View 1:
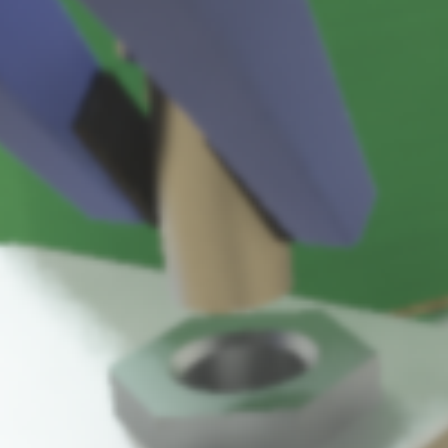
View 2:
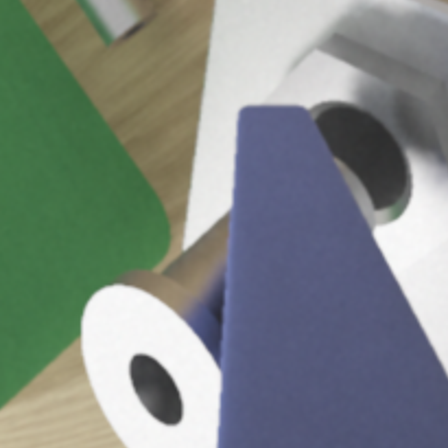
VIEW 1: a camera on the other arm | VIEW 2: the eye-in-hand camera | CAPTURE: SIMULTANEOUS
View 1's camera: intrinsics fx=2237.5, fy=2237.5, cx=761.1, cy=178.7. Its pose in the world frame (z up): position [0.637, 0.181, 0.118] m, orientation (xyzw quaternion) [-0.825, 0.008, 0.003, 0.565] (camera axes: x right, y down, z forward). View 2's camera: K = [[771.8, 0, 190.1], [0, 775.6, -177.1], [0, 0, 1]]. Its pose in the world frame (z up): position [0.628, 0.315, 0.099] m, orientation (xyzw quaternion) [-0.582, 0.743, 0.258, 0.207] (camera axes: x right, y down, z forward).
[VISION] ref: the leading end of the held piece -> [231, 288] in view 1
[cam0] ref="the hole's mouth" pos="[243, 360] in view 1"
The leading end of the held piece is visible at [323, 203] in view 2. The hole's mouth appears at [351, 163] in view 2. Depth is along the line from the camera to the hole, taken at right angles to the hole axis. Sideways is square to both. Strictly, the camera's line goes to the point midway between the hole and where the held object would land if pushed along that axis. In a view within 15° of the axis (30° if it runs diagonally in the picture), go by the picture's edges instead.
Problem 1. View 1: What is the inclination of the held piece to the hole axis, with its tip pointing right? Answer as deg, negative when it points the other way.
0
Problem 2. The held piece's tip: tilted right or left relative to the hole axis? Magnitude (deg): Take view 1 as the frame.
0°
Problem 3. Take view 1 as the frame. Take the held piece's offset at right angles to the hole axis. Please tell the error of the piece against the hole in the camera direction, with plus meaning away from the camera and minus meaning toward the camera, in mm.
-0.6 mm
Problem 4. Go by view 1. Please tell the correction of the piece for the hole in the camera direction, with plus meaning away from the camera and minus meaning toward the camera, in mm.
+0.6 mm
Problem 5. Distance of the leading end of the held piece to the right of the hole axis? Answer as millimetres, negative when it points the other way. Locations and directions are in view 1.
-0.3
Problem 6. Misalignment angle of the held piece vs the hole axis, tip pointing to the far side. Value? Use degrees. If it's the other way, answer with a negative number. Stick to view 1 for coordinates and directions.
0
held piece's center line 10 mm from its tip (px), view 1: [219, 179]
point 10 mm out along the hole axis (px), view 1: [231, 254]
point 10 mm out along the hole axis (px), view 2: [301, 217]
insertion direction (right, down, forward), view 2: [0.61, -0.14, 0.78]
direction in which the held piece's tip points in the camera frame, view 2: [0.61, -0.14, 0.78]
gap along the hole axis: 7.2 mm
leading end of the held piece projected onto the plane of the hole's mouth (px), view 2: [357, 165]
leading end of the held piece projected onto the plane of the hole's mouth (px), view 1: [239, 363]
